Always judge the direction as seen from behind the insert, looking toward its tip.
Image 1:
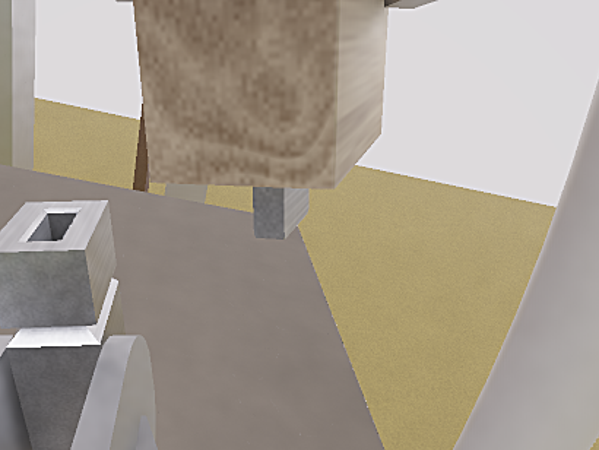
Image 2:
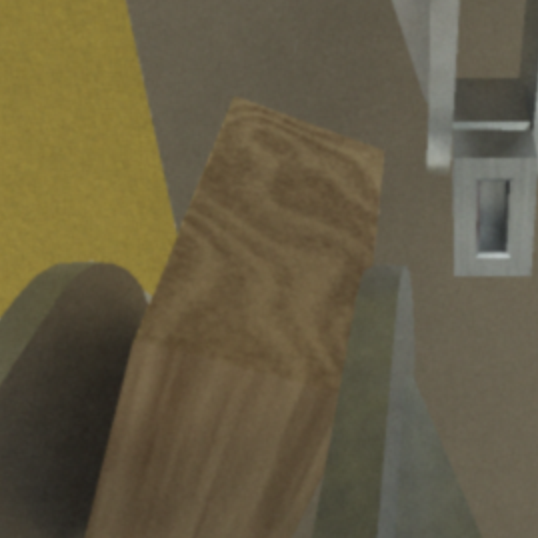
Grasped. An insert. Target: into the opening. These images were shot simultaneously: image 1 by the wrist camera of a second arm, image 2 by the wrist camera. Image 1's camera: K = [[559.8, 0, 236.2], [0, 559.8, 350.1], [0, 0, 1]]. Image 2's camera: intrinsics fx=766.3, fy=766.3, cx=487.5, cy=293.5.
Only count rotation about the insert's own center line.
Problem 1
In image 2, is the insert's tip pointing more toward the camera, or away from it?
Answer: away
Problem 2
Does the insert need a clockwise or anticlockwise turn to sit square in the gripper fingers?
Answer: anticlockwise
